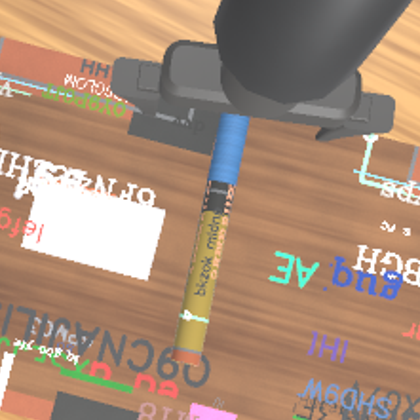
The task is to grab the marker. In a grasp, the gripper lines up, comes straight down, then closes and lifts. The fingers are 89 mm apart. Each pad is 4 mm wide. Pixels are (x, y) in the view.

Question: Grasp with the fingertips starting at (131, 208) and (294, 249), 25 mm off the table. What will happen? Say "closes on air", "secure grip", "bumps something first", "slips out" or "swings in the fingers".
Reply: closes on air
